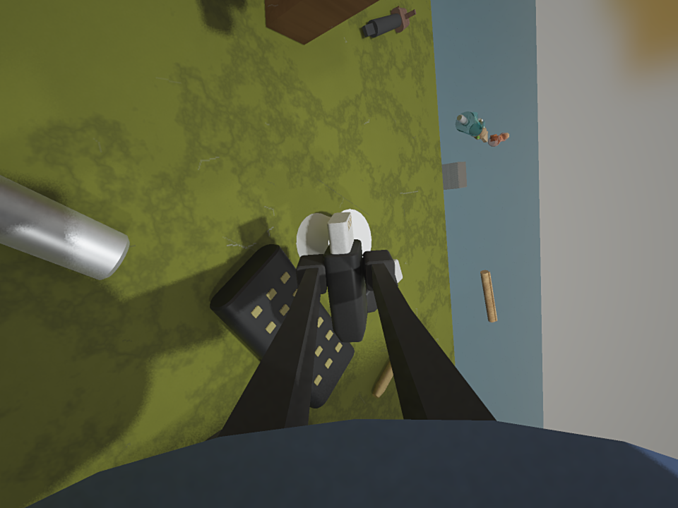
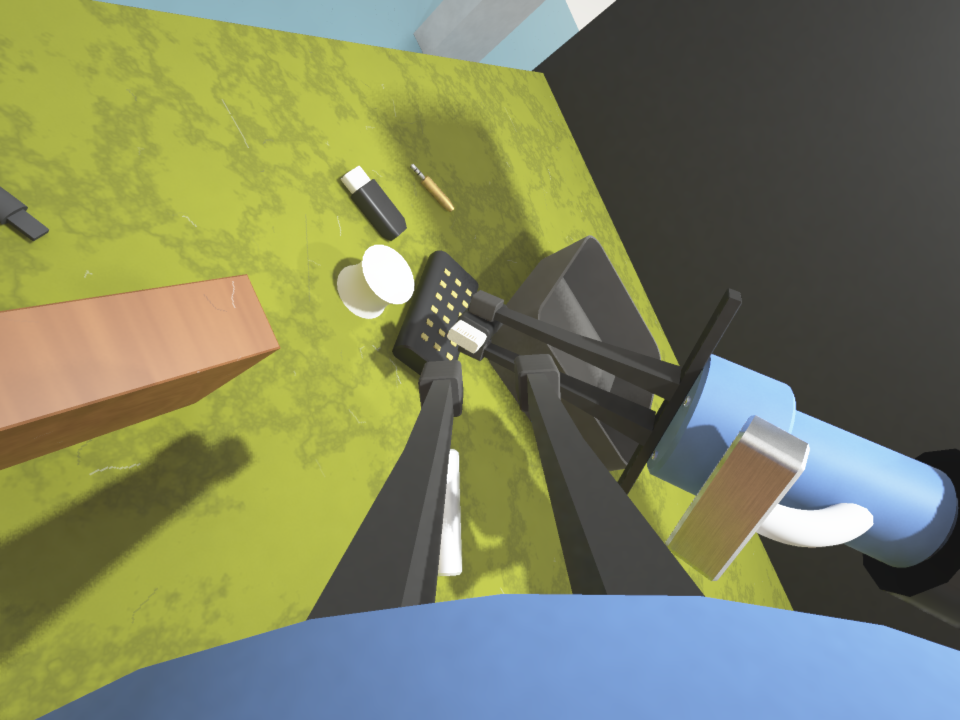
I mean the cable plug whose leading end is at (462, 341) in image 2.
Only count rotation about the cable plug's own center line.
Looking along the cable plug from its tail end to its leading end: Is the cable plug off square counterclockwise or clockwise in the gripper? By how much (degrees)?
9° counterclockwise

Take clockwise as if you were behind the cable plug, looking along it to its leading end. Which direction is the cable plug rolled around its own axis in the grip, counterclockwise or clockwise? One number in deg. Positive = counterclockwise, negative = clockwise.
+9

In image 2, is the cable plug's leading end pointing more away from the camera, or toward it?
toward
